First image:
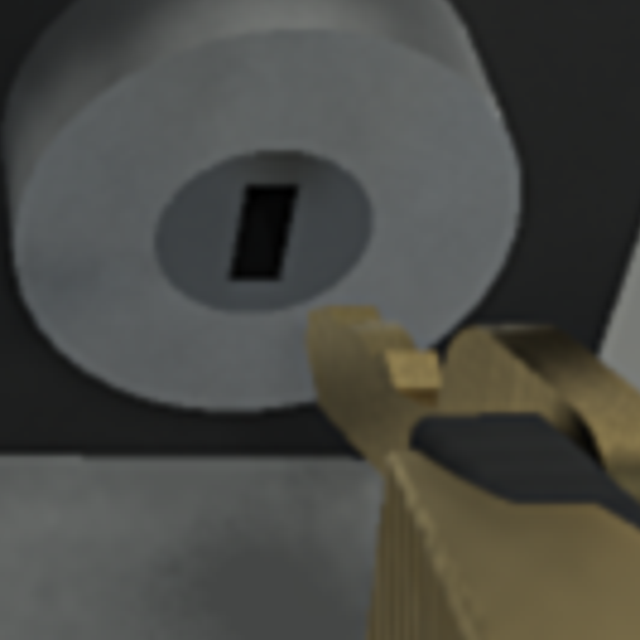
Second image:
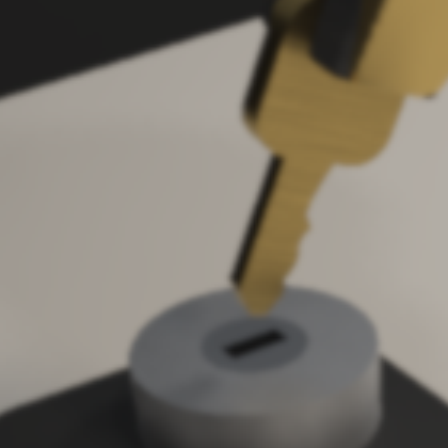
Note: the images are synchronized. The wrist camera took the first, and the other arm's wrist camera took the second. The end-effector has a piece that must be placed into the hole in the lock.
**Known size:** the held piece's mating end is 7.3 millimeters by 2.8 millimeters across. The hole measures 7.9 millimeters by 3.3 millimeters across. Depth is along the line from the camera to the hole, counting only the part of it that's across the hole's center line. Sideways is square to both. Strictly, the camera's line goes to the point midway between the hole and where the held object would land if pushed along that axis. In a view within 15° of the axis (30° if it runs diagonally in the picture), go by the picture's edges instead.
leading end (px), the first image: (329, 327)
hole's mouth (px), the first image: (262, 233)
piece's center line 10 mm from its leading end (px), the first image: (392, 391)
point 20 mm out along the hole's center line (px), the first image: (321, 469)
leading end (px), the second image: (252, 308)
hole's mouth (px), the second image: (254, 343)
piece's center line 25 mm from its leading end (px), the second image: (322, 112)
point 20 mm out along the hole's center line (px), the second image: (241, 195)
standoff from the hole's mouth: 0.007 m
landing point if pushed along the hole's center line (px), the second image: (257, 358)
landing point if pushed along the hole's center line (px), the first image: (308, 252)

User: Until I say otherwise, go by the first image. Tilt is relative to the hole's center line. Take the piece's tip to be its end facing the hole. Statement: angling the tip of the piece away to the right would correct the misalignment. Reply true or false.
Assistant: true

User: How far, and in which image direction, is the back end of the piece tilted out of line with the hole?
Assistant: 13° to the right

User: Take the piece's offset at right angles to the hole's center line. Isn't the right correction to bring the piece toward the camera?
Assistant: Yes

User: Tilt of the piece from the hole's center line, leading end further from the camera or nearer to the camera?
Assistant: further

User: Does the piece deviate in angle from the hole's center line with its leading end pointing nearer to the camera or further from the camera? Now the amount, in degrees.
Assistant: further, 19 deg
